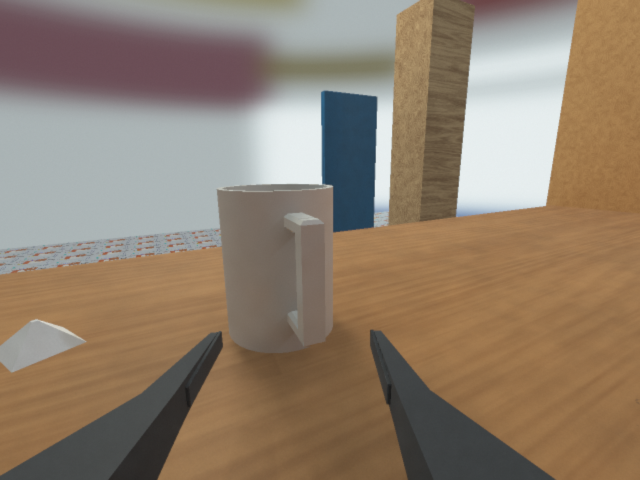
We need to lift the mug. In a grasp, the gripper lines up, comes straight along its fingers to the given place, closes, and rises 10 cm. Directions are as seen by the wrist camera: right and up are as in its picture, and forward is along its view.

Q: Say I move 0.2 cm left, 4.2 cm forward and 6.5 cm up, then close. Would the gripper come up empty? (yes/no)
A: yes
